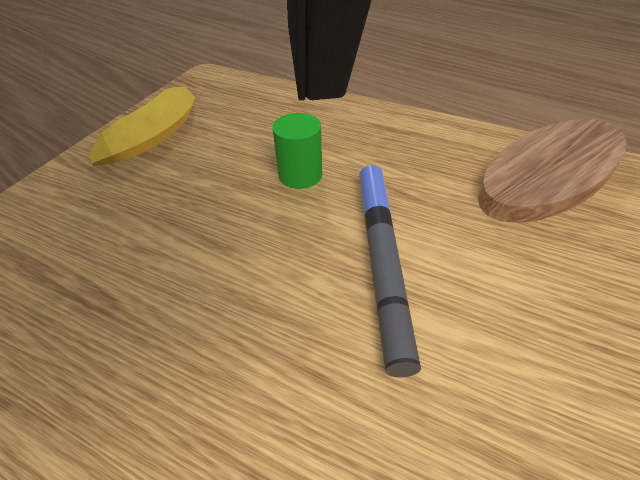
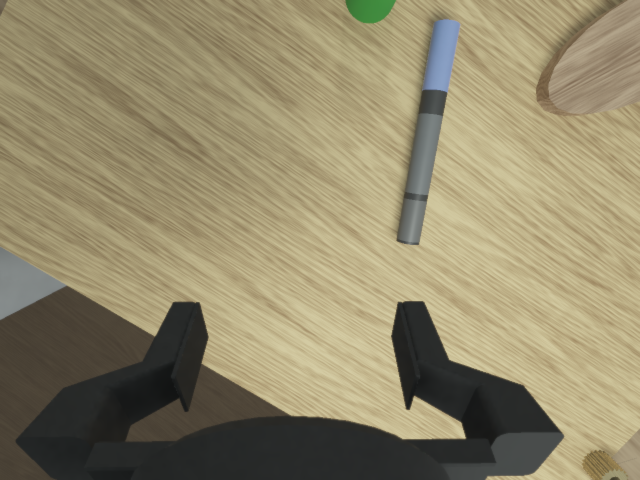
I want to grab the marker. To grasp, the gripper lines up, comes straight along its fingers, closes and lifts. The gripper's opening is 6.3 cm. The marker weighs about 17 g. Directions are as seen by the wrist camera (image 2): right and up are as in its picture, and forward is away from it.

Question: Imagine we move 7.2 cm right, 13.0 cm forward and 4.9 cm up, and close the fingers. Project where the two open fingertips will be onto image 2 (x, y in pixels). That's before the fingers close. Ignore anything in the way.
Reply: (370, 206) and (463, 206)

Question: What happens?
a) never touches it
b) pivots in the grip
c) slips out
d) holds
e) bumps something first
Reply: d
